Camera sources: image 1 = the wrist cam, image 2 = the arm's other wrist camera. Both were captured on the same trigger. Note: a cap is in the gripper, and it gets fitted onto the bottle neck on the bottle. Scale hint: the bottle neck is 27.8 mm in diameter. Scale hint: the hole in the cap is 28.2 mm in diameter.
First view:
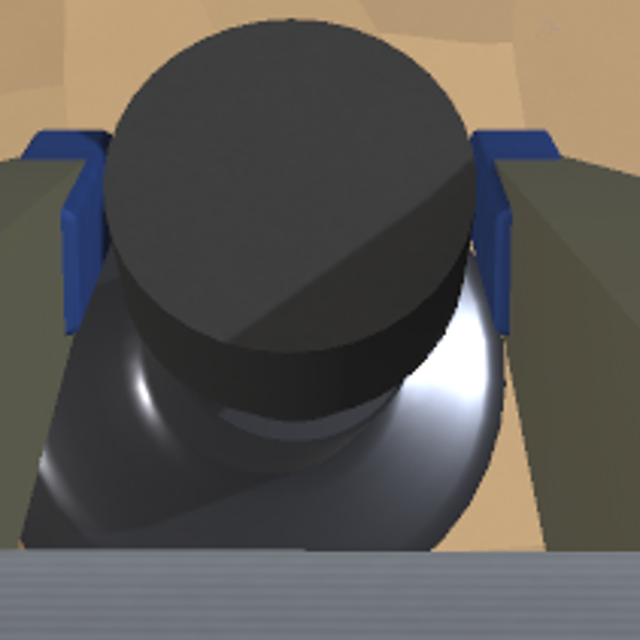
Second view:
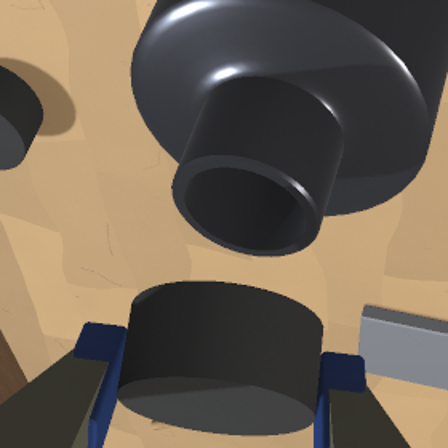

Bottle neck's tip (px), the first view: (291, 314)
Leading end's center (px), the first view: (292, 256)
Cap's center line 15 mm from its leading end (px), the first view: (289, 183)
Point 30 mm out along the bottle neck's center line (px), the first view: (341, 239)
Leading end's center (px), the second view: (227, 319)
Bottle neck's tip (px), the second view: (244, 211)
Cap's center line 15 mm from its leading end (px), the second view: (216, 403)
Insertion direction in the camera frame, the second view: [0.25, -0.83, 0.49]
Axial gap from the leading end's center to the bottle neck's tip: 22.4 mm
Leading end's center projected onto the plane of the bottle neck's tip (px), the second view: (262, 217)
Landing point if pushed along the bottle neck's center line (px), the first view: (260, 310)

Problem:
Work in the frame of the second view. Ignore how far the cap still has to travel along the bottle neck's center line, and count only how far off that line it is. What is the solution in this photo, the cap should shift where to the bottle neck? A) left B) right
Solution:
A

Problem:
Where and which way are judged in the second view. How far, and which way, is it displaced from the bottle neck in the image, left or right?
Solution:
3.4 mm right

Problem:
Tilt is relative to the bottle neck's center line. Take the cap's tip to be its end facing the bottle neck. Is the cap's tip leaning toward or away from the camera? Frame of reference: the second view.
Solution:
It's leaning toward the camera.

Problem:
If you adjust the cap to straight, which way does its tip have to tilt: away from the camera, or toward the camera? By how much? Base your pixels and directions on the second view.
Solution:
Away from the camera, 9.1 degrees

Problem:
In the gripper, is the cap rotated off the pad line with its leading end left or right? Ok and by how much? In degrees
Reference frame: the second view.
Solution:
0.0°

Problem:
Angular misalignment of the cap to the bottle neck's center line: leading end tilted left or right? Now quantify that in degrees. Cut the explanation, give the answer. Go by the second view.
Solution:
Left, 10.6°

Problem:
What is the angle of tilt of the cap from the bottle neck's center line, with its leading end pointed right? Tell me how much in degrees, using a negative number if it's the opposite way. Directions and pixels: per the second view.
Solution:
-10.6
